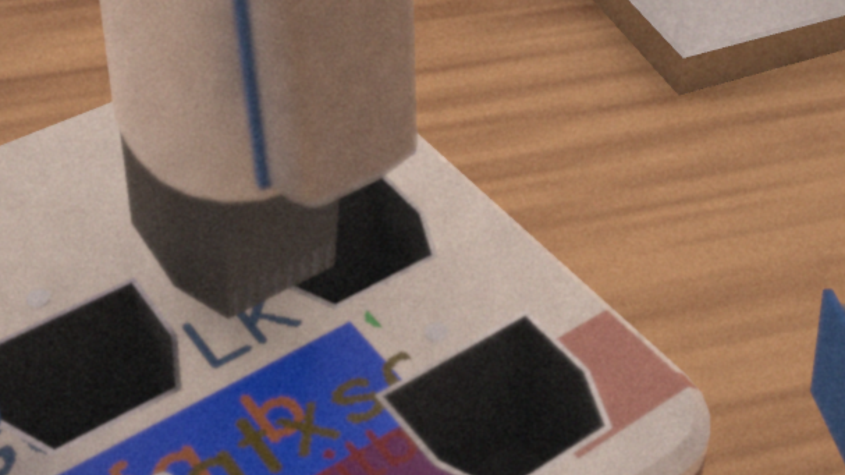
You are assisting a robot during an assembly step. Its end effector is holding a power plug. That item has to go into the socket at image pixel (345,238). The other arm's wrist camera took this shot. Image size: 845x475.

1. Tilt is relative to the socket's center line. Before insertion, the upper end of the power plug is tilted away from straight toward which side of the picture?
Right
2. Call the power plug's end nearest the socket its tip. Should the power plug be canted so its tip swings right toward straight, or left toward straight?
Right
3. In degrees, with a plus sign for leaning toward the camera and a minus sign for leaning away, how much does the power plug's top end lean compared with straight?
+11°
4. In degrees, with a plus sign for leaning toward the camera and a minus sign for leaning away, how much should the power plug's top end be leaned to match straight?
-11°
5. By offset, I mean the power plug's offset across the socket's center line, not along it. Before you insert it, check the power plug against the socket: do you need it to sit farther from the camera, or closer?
Farther
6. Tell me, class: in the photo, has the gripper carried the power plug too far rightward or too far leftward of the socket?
It has carried it too far leftward.
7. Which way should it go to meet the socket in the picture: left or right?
Right
